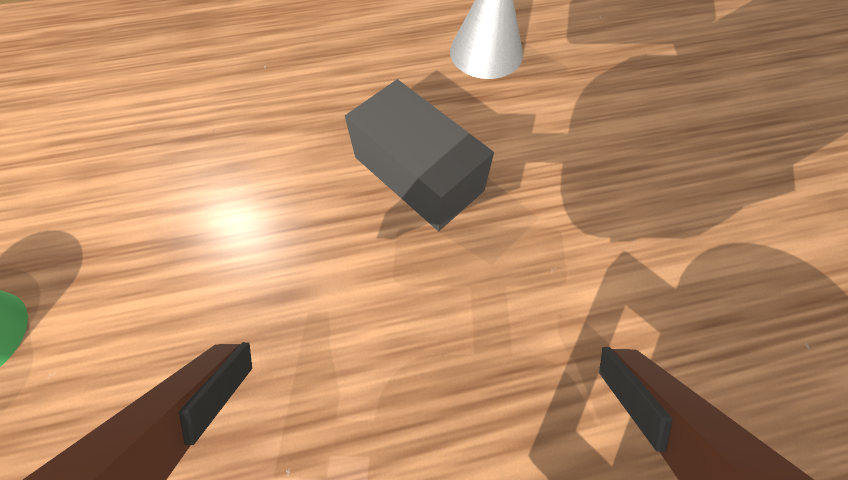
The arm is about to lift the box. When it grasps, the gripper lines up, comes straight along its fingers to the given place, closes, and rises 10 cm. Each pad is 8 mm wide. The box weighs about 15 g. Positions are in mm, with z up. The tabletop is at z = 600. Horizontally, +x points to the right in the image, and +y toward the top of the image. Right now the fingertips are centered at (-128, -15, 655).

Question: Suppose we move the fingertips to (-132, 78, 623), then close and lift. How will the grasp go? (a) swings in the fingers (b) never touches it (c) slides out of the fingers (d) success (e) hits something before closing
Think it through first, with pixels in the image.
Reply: Open fingertips: (309, 155) and (521, 157)
Their height above the table: 23 mm
Way in: clear.
The fingers overlap it by 14 mm from their tips.
Width at the pads: 50 mm
Once gripped, the pads press on it about 10° from head-on.
Weight: about 15 g
Center of mass: (417, 155)
The pads can hold that.
Answer: d
